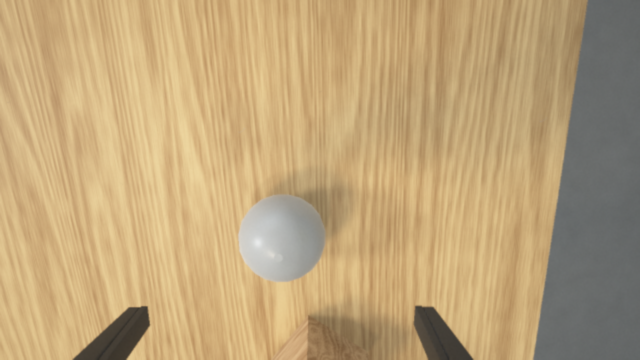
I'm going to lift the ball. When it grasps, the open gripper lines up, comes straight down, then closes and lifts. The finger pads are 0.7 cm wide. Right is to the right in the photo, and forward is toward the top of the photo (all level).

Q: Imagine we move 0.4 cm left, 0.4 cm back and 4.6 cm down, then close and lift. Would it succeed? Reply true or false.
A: false

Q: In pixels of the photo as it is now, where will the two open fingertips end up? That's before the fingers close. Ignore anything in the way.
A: [187, 258] and [376, 258]

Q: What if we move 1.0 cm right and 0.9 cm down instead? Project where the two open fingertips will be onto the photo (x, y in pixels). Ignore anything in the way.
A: [189, 299] and [434, 298]
